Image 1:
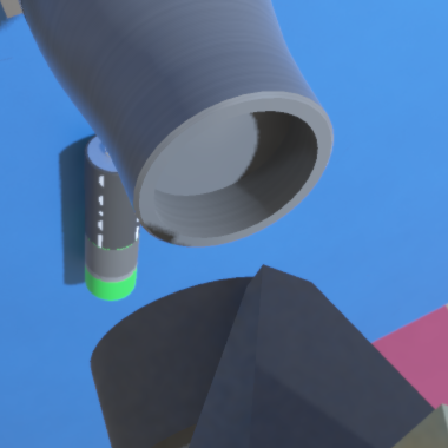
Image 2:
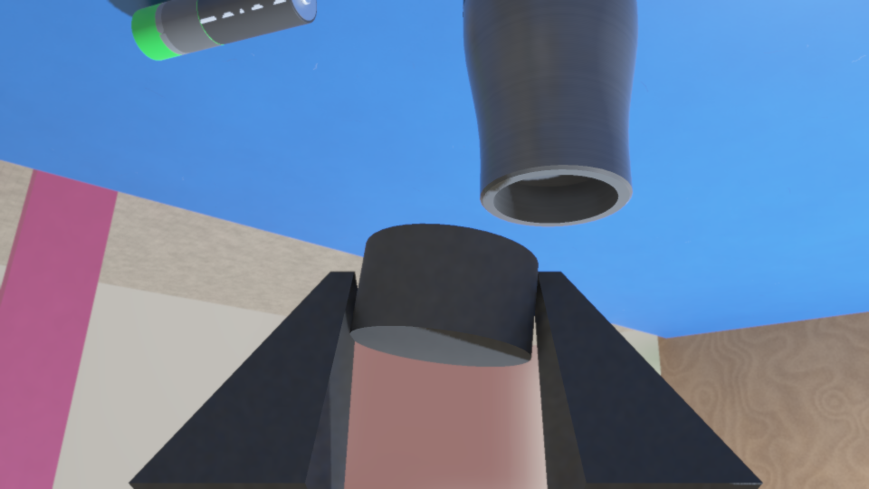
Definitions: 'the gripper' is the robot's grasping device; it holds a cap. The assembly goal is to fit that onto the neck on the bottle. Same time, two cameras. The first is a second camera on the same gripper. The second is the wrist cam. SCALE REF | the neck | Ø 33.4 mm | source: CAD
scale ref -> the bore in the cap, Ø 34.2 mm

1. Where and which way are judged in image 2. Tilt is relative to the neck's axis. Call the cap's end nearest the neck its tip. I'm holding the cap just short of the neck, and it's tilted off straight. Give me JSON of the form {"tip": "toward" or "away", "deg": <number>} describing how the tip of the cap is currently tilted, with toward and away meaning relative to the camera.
{"tip": "away", "deg": 2}
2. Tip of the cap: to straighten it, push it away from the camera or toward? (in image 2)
Toward
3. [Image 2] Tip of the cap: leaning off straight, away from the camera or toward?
Away
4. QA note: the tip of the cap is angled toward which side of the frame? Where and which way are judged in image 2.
Right
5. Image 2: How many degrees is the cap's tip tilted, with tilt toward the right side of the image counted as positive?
5°
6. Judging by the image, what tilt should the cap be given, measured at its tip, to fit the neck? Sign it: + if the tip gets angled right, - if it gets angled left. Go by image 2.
-5°
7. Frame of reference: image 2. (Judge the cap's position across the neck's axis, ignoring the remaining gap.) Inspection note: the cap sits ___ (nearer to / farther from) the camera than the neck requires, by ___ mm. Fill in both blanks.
Nearer to, 3.2 mm
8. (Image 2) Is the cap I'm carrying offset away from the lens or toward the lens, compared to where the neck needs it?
It's offset toward the lens.
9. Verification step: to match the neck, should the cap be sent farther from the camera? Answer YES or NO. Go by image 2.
YES
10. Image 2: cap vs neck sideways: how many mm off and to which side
22.5 mm, left
